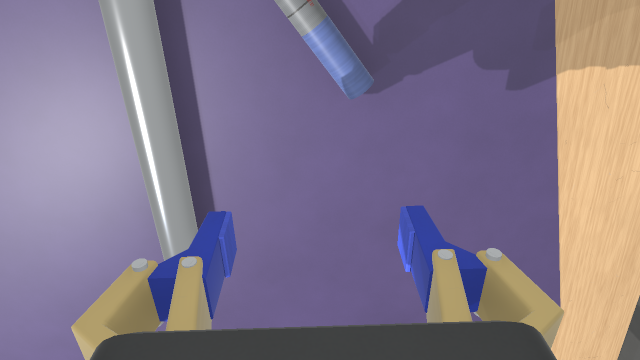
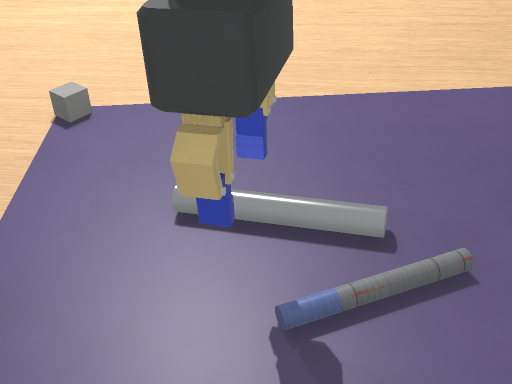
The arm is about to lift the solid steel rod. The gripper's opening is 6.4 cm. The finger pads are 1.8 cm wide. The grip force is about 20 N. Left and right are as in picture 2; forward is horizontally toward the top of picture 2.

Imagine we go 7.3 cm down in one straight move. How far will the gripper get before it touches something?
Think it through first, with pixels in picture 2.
Path of the gripper's tip: [236, 185] to [243, 276]
Height above the table: 8.9 cm to 1.6 cm
Nothing is in the way.
Answer: All the way
